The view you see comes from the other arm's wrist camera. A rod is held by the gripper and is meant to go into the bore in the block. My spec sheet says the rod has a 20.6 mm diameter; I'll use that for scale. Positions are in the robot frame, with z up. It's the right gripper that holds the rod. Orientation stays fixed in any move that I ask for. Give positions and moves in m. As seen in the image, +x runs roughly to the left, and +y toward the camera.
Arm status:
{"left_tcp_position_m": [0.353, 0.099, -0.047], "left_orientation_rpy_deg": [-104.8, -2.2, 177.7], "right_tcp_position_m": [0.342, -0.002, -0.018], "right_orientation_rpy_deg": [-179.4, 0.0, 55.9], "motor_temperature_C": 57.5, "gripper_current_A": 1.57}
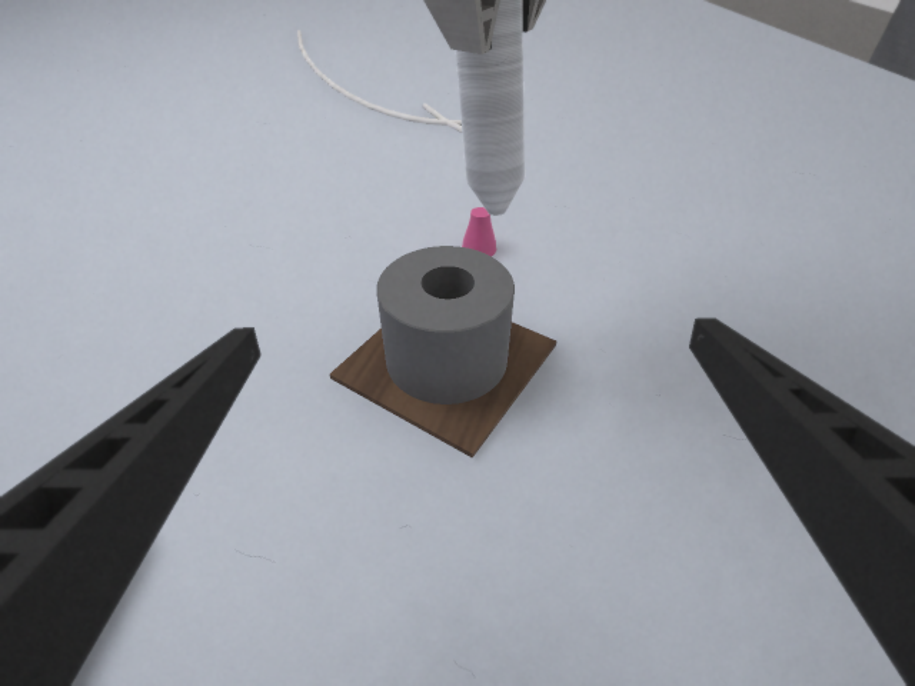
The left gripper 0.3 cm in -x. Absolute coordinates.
[0.350, 0.099, -0.047]
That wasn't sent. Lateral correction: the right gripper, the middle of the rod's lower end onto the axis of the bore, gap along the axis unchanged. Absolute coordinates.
[0.360, 0.004, -0.018]
